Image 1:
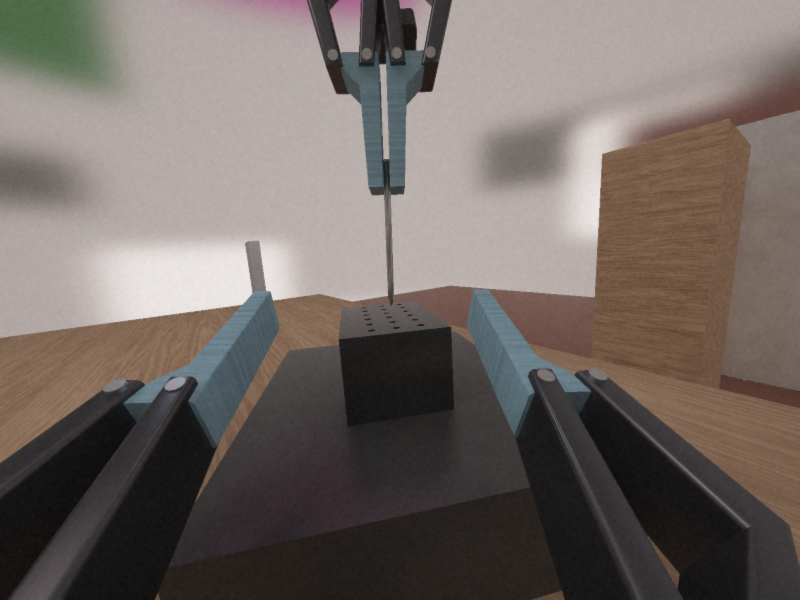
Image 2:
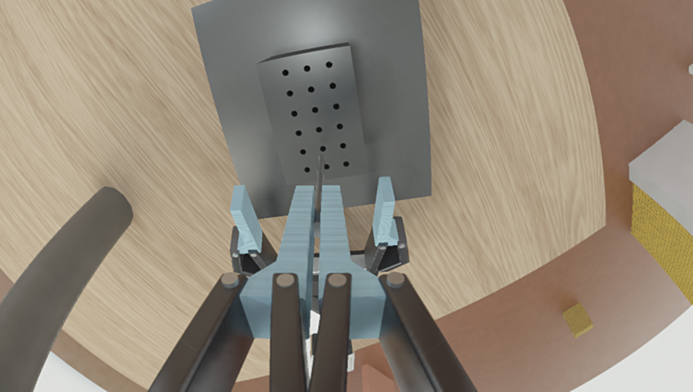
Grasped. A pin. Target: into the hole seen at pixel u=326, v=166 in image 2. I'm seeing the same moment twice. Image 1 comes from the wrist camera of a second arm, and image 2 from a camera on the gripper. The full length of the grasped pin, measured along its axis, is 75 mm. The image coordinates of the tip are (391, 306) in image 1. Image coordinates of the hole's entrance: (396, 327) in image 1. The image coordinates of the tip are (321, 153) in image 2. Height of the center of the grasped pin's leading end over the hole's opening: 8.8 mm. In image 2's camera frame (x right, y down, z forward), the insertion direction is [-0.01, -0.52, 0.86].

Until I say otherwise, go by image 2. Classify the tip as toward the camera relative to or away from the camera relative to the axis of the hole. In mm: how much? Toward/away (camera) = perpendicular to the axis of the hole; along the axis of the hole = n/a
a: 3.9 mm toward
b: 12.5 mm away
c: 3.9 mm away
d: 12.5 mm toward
d
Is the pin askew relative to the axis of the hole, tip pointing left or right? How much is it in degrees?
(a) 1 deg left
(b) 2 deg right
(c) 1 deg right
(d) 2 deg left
d
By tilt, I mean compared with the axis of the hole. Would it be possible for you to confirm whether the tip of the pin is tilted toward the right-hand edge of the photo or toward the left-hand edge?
It is tilted toward the left-hand edge.
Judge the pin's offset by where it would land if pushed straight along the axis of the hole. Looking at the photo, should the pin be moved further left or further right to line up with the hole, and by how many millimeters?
Further right, 3.8 mm
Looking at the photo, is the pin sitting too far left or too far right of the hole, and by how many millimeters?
Too far left, 3.8 mm
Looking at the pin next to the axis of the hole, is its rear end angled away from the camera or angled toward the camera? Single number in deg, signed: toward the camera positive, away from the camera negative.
0
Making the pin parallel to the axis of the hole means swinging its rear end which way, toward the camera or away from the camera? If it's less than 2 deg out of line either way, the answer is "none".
none
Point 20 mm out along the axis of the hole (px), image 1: (393, 288)
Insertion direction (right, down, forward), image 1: [0.06, 0.98, 0.16]
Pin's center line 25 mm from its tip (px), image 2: (320, 172)
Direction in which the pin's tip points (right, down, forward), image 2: [-0.05, -0.52, 0.86]
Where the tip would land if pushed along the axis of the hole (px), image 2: (322, 148)
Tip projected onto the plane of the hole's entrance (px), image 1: (392, 321)
